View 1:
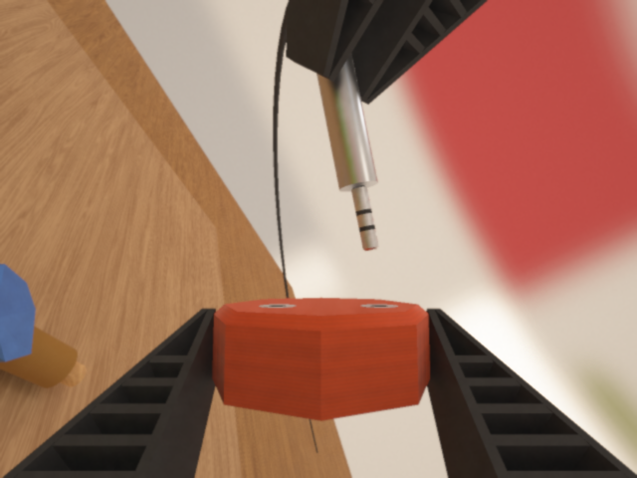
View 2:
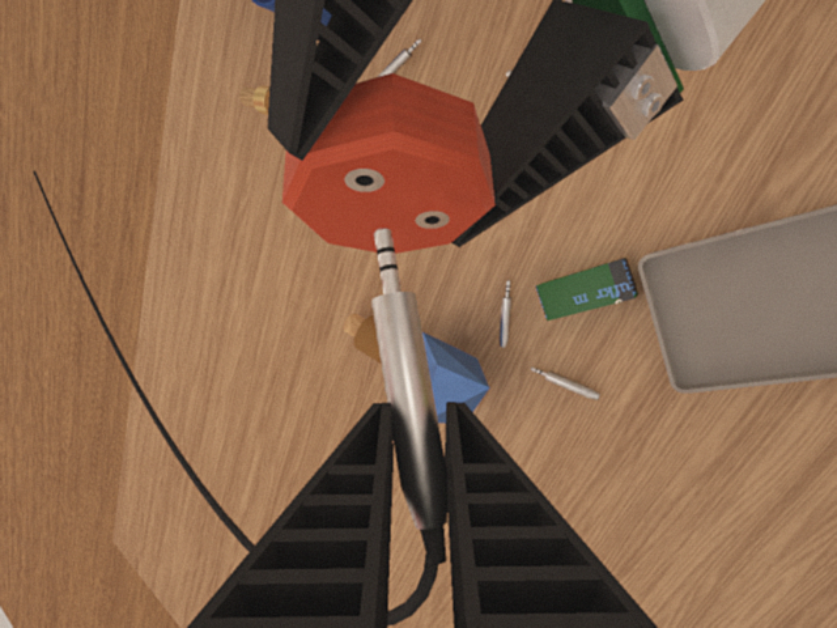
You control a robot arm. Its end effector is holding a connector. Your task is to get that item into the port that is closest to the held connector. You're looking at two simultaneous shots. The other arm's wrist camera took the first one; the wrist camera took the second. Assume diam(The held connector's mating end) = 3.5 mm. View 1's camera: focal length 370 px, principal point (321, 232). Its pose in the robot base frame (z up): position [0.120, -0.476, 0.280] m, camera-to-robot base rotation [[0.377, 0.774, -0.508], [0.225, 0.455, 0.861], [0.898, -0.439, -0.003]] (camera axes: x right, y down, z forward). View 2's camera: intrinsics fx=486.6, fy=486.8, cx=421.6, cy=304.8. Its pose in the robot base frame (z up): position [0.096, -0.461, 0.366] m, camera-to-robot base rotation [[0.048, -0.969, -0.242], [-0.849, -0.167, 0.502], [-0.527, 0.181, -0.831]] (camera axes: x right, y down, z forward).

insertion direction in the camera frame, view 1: [0.00, 0.99, -0.11]
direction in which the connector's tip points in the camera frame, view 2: [-0.17, -0.96, 0.22]
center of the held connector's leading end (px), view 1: (371, 250)

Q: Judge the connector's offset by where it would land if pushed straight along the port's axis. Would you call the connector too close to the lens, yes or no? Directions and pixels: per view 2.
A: Yes

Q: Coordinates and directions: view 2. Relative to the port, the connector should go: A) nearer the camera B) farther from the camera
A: B
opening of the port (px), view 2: (364, 180)
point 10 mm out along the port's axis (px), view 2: (364, 223)
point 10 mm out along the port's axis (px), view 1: (378, 260)
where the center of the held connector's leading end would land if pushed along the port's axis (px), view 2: (381, 178)
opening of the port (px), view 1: (379, 306)
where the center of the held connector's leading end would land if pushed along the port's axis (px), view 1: (372, 307)
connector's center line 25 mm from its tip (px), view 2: (403, 354)

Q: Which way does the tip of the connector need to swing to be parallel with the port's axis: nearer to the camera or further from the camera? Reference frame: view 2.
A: further

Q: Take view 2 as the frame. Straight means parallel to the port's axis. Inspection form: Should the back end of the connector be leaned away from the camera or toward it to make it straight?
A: The back end should be leaned 6.8° toward the camera.

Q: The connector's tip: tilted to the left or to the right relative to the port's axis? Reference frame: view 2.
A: left

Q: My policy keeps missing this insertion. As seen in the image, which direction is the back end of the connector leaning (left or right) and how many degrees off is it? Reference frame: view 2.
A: Right, 8.4 degrees
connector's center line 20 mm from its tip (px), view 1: (353, 160)
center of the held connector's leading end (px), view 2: (382, 230)
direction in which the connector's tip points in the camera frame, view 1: [0.19, 0.98, -0.08]
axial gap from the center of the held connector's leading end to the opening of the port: 12 mm
